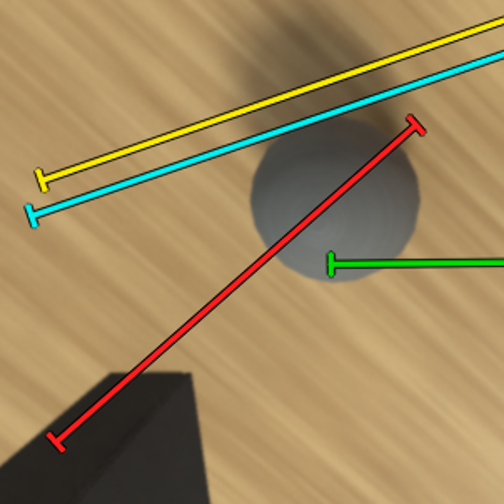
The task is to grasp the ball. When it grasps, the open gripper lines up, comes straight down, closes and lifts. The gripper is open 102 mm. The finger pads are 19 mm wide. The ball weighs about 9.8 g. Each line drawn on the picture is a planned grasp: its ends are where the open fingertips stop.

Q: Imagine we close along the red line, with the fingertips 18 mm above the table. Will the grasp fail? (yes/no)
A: no
